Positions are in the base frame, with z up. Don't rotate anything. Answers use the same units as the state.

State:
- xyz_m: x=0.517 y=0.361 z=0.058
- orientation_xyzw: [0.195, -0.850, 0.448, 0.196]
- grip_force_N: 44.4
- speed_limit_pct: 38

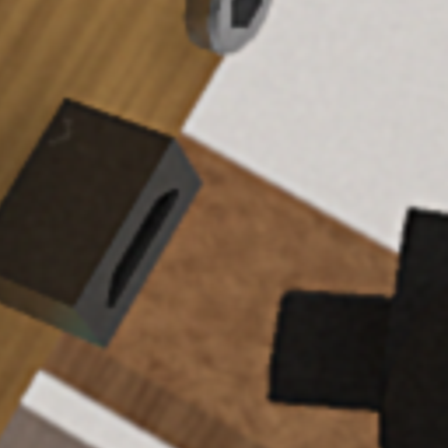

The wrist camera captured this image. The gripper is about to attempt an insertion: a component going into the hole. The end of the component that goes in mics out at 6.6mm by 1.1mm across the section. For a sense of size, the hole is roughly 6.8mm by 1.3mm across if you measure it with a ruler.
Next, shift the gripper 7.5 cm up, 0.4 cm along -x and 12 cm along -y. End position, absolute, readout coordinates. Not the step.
x=0.513 y=0.241 z=0.133
